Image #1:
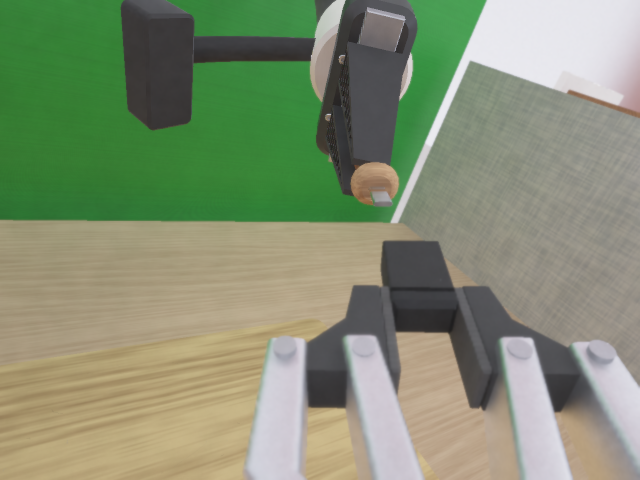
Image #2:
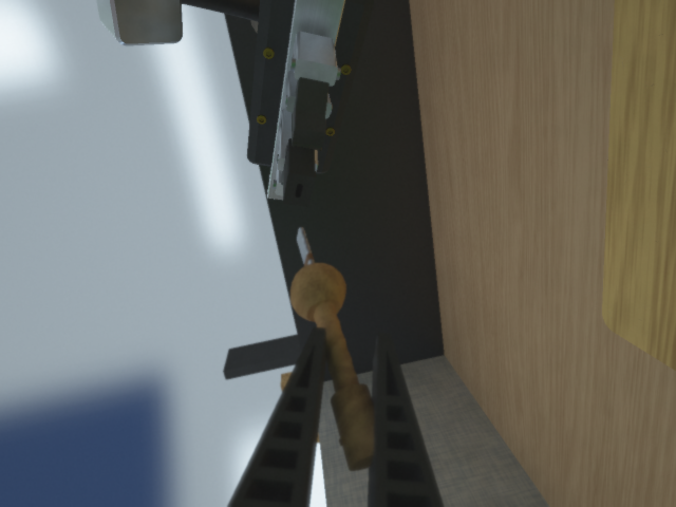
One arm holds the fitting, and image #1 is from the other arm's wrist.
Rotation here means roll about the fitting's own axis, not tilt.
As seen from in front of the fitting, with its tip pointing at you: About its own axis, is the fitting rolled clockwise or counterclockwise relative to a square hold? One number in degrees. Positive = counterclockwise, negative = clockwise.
+13
